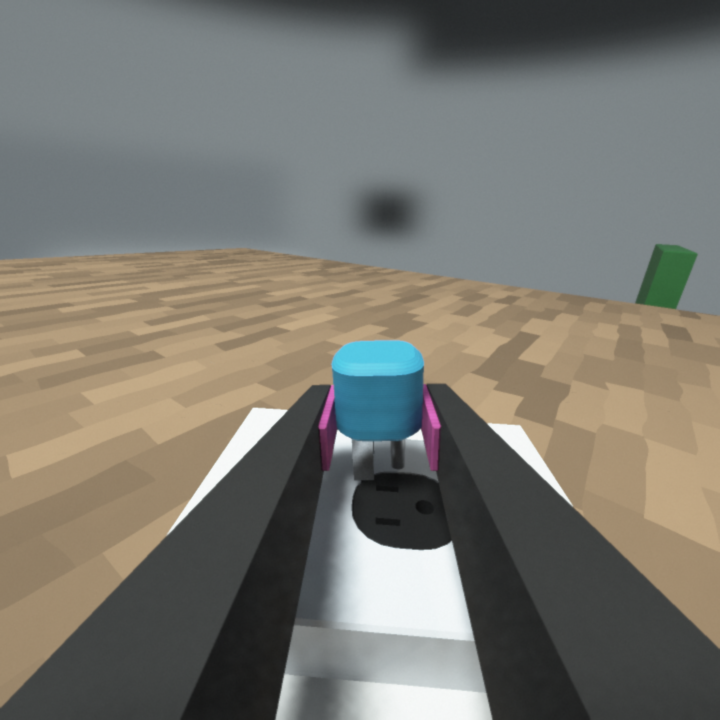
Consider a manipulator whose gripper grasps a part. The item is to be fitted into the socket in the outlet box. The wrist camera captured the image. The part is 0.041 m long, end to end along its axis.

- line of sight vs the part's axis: 50°

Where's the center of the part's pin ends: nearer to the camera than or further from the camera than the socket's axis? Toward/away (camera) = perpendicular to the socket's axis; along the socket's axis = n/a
further

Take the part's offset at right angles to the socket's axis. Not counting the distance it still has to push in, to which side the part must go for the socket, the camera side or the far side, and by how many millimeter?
To the camera side, 13.4 mm.
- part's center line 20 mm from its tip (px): [378, 414]
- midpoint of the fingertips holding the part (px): [378, 402]
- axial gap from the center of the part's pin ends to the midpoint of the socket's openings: 2.4 mm
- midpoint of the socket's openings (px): [404, 505]
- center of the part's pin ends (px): [380, 465]

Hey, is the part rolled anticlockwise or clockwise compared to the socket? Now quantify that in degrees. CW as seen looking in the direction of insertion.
1° anticlockwise

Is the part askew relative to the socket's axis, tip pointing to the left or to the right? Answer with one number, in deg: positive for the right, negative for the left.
5

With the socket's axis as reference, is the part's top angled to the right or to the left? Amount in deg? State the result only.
5° left
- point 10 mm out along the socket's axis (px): [408, 479]
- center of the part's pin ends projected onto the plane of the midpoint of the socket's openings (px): [379, 471]
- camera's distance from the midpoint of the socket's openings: 11.2 cm
